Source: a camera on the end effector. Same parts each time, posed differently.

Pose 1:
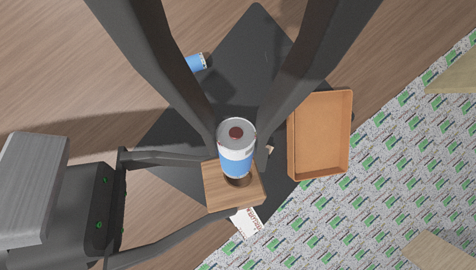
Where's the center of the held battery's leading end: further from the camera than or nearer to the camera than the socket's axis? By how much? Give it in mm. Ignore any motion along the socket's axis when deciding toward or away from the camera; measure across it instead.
Nearer, 0.1 mm
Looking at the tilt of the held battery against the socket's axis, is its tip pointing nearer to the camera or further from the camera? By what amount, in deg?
0°
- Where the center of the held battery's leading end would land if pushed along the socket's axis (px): (236, 172)

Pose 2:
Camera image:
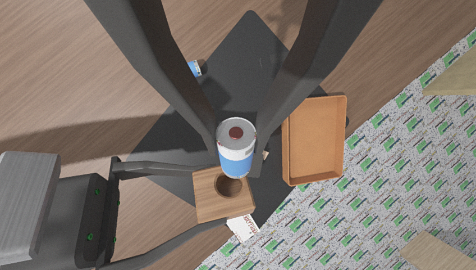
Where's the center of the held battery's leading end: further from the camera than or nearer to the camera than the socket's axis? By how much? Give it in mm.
Further, 6.6 mm
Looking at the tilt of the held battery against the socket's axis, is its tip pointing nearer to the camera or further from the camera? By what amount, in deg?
0°
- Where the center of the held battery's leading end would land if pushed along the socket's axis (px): (236, 175)

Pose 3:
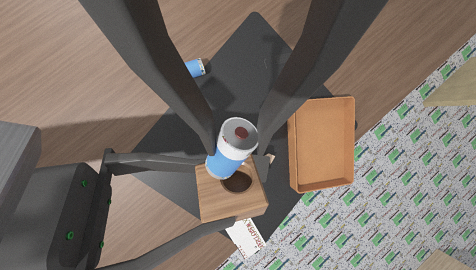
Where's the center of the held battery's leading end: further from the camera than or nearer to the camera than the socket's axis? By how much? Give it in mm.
Further, 8.5 mm
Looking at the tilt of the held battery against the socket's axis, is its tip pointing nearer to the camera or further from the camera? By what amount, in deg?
Further, 5°
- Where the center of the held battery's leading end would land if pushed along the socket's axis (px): (221, 169)

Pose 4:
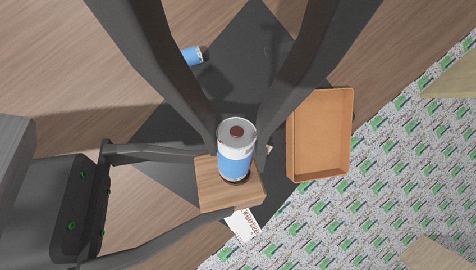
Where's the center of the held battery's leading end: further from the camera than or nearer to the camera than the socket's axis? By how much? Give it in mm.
Nearer, 0.3 mm
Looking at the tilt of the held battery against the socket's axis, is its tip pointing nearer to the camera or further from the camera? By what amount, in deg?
Nearer, 3°
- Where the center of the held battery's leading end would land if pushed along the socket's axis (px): (233, 168)

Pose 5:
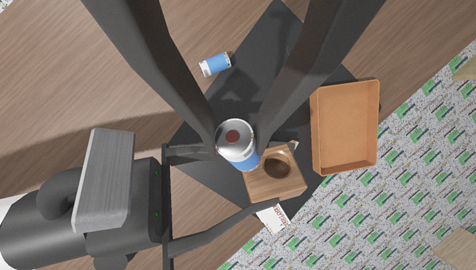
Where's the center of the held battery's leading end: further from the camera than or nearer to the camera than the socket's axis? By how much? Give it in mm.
Nearer, 8.2 mm
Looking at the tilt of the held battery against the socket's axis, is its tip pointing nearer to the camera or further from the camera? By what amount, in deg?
Further, 11°
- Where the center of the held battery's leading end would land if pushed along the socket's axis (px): (247, 167)

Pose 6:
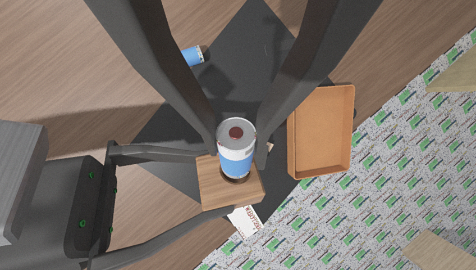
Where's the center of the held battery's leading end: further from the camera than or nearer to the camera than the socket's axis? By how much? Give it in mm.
0.0 mm
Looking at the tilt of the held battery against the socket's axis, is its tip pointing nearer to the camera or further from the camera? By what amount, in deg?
0°
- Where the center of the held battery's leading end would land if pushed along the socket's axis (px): (236, 167)

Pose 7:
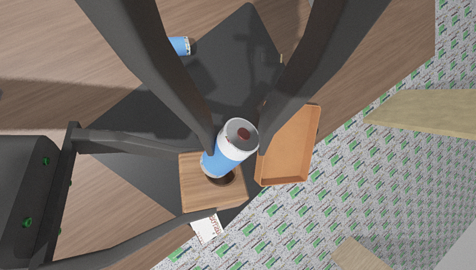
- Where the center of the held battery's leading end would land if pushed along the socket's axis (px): (213, 166)

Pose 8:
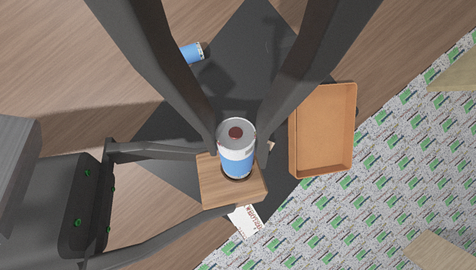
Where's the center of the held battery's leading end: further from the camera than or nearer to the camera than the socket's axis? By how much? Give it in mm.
0.0 mm
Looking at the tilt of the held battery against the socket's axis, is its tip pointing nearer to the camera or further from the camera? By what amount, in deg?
0°
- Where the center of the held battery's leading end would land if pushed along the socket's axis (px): (237, 165)
